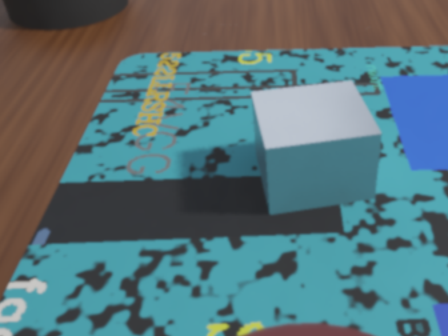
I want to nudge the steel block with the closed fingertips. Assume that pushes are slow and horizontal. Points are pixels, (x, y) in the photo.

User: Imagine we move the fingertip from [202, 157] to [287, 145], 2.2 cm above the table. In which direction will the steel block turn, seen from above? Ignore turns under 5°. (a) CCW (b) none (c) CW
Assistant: a
